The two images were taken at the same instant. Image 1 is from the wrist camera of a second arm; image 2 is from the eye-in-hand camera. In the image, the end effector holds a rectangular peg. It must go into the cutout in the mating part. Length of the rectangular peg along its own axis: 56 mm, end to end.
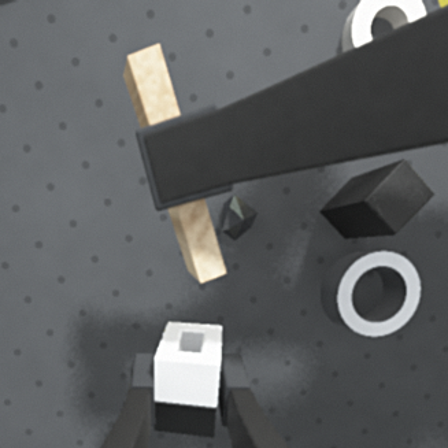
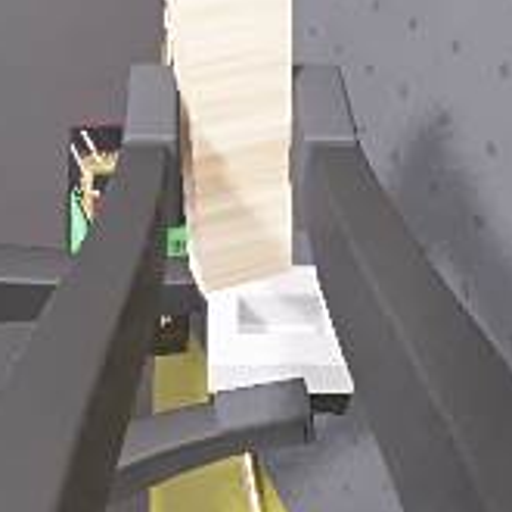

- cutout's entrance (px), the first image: (191, 340)
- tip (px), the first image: (206, 271)
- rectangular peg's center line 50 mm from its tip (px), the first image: (147, 86)
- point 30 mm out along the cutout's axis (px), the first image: (195, 254)
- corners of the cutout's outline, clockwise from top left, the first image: (182, 329), (204, 331), (201, 352), (176, 350)
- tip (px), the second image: (240, 268)
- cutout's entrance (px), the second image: (280, 312)
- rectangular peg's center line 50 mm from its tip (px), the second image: (229, 17)
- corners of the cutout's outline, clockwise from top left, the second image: (236, 293), (321, 293), (325, 332), (238, 331)
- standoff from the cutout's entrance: 27.2 mm
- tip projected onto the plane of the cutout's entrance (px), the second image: (238, 331)
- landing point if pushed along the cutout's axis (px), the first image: (201, 352)
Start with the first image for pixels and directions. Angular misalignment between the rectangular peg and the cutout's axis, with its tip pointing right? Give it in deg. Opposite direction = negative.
20
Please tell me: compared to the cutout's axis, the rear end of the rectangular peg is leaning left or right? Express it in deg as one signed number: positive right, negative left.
-20
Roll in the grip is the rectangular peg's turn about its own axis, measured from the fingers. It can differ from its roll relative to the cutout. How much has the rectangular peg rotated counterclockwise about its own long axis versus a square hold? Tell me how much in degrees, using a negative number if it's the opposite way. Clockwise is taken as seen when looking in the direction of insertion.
18
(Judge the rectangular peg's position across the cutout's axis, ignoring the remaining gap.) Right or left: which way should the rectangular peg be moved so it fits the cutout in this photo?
left
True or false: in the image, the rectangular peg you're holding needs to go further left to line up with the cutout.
True
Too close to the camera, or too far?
Too close.
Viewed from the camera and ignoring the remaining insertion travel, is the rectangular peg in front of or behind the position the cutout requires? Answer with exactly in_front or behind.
in_front
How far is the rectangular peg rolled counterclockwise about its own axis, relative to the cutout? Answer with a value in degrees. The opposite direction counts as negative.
18
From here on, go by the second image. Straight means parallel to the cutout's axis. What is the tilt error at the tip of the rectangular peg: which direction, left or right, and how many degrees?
Right, 4°
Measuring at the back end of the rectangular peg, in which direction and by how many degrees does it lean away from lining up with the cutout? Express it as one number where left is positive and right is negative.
+4°
